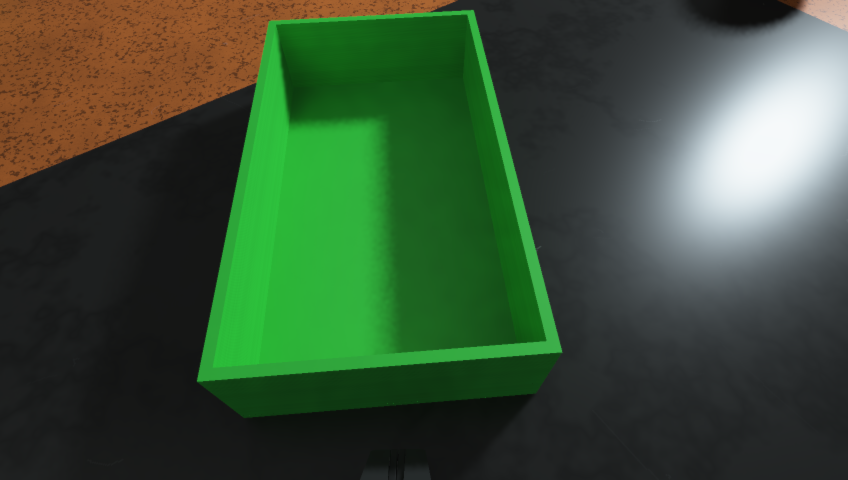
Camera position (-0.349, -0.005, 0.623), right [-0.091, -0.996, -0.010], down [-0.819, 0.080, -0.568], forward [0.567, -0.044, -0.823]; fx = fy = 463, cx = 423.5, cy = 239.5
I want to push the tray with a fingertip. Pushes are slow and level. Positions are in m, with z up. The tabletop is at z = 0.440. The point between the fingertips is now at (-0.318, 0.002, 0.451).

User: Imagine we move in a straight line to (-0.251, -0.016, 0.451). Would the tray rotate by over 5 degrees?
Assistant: Yes.
